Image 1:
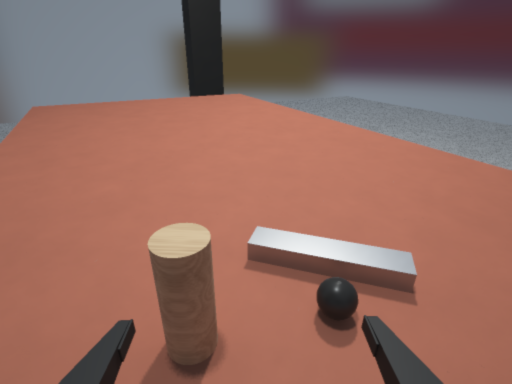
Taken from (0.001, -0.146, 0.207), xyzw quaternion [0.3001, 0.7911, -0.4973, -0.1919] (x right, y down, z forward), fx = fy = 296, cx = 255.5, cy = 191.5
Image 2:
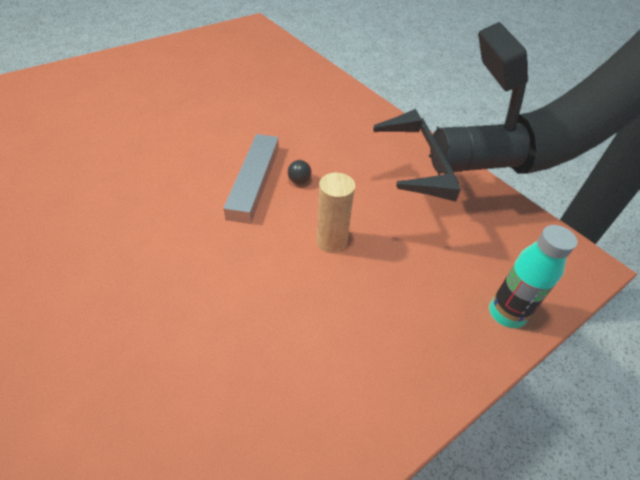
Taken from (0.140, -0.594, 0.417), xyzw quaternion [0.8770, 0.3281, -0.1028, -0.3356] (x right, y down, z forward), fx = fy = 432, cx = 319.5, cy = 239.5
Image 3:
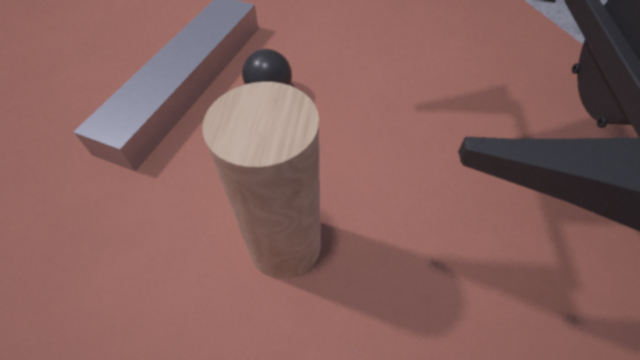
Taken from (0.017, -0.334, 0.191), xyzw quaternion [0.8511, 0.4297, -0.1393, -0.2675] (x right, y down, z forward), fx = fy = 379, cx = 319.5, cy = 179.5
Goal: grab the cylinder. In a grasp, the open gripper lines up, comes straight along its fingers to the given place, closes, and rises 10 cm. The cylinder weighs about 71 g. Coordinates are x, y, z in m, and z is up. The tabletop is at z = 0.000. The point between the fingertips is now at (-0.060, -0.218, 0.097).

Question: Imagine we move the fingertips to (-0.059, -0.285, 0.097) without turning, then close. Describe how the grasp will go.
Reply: It slips out as the fingers close.

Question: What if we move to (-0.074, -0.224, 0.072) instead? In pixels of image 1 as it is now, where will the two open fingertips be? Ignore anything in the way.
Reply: (163, 335) and (357, 332)

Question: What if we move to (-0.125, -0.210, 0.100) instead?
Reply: (255, 263) and (436, 261)

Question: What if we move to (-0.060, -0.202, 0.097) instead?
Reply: (149, 348) and (395, 343)

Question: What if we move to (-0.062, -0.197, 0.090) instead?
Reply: (162, 363) and (407, 358)

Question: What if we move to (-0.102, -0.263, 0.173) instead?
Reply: (155, 122) and (349, 122)

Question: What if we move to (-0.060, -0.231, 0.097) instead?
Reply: (123, 307) and (337, 303)

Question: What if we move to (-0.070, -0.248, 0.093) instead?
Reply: (131, 284) and (319, 282)

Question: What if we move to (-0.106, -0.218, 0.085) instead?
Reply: (220, 293) and (402, 290)
